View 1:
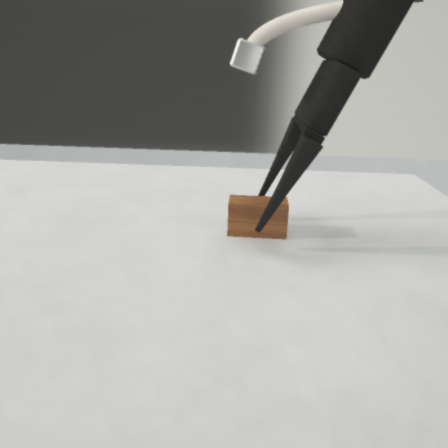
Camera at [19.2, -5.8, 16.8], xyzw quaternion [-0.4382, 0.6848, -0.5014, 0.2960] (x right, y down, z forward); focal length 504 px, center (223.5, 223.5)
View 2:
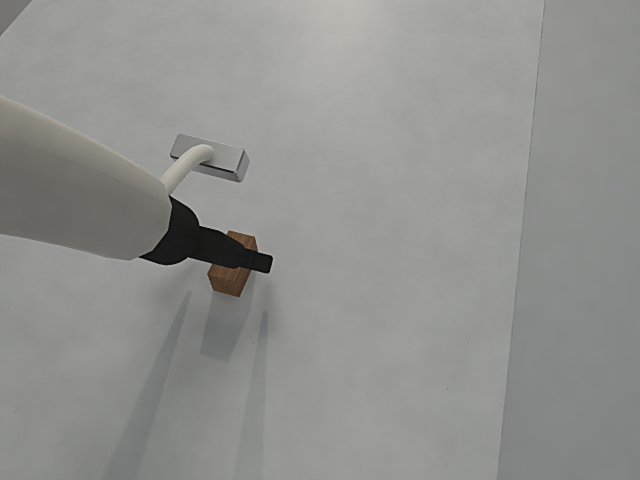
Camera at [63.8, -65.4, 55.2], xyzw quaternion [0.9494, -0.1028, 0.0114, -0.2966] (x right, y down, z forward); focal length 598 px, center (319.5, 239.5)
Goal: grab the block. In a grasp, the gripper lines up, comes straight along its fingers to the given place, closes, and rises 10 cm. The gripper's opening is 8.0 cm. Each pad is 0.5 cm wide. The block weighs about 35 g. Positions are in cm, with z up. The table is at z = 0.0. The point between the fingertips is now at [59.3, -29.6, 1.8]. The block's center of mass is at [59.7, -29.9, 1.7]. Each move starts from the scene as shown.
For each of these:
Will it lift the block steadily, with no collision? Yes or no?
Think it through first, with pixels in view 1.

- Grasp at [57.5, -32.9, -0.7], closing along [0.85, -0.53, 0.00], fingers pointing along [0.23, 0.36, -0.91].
Open fingertips: [294, 257] and [292, 228]
Their height above the table: -0.7 cm
Way in: a finger hits the table at [297, 223].
Answer: No

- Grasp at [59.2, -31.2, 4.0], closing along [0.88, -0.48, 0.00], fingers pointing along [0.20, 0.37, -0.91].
Open fingertips: [275, 205] and [271, 183]
Their height above the table: 4.0 cm
Way in: clear.
Between the pads: nothing. They close 0.6 cm short of it.
Answer: No

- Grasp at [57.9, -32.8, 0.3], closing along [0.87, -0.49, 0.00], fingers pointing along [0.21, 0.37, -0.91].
Open fingertips: [294, 246] and [288, 219]
Their height above the table: 0.3 cm
Way in: clear.
Between the pads: nothing. They close 0.3 cm to the side of it.
Answer: No
